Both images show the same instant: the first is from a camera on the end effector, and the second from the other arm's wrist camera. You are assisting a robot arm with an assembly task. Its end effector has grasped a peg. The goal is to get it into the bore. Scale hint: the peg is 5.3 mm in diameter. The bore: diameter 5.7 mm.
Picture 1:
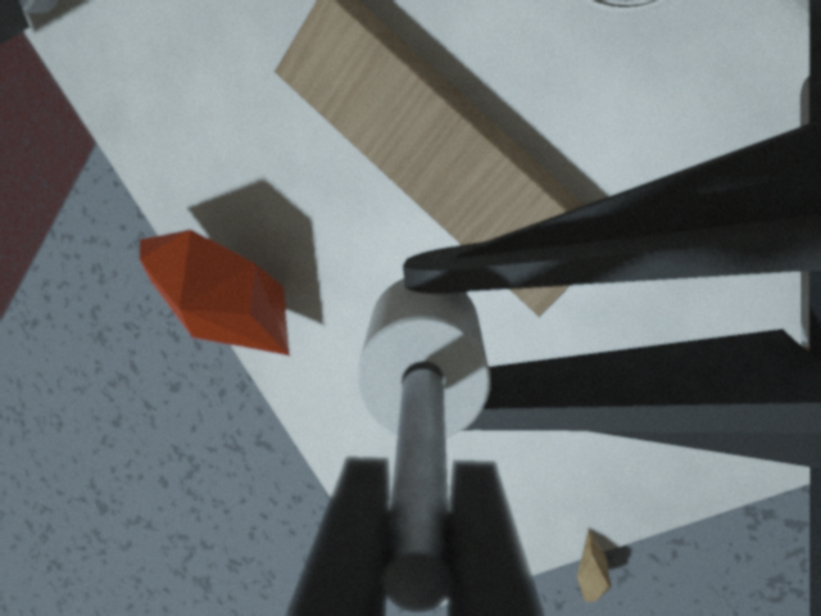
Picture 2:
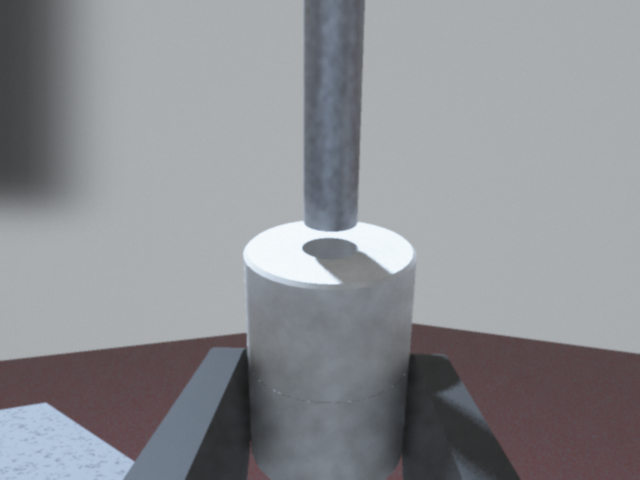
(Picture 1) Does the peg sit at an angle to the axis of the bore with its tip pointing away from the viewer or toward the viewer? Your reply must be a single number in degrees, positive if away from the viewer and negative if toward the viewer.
0
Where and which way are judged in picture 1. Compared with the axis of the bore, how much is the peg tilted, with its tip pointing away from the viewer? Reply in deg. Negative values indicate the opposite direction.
0
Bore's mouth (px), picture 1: (423, 381)
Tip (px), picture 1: (422, 389)
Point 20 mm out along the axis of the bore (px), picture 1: (421, 450)
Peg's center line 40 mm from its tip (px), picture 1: (417, 581)
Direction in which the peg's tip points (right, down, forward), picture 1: [0.03, -0.27, 0.96]
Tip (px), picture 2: (330, 222)
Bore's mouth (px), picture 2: (330, 247)
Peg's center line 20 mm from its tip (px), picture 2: (334, 6)
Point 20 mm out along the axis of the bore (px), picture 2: (333, 39)
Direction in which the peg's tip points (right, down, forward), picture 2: [-0.01, 0.93, 0.37]
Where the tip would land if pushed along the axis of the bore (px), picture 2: (330, 247)
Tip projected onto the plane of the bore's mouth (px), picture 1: (423, 381)
